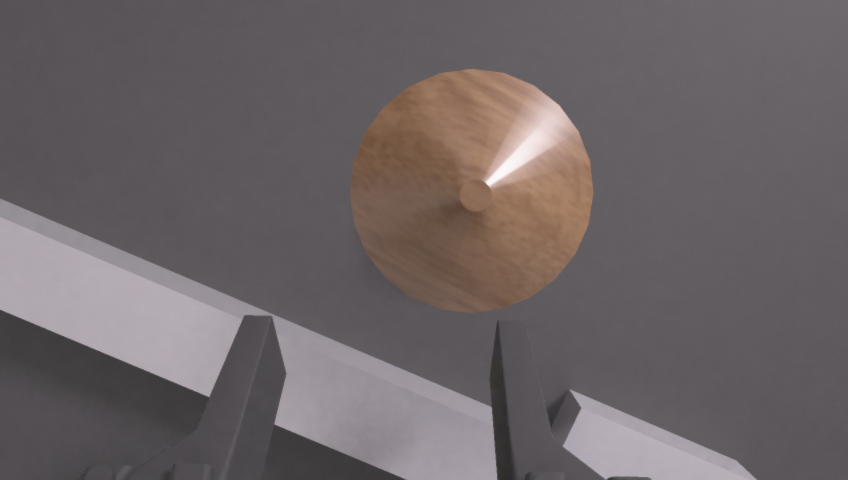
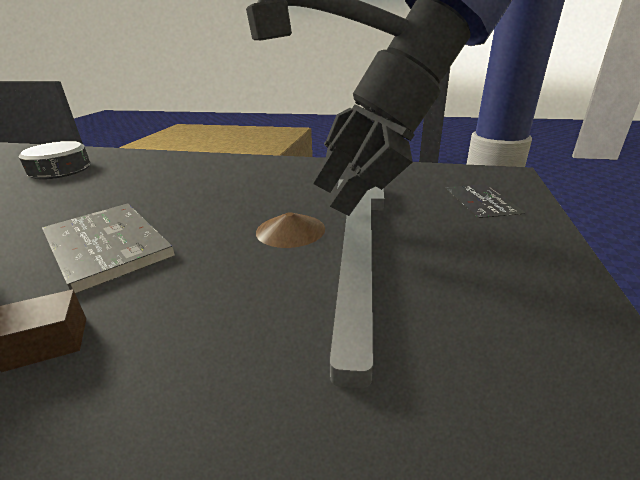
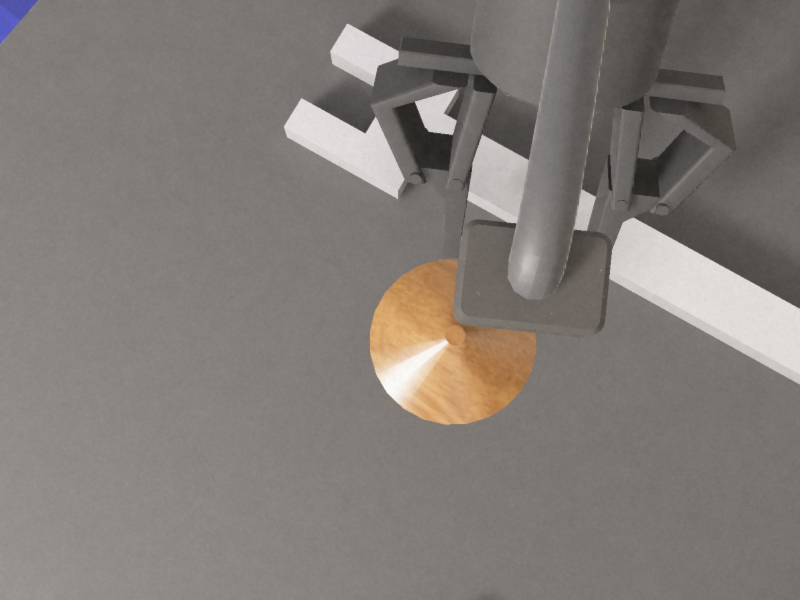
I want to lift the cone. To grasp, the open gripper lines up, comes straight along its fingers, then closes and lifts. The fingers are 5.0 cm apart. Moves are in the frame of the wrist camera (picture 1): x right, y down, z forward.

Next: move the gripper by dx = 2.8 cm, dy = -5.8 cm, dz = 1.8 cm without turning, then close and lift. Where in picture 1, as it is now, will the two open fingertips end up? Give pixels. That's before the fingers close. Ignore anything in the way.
[403, 114] and [592, 117]

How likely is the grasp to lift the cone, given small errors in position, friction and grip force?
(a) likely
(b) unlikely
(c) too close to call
b
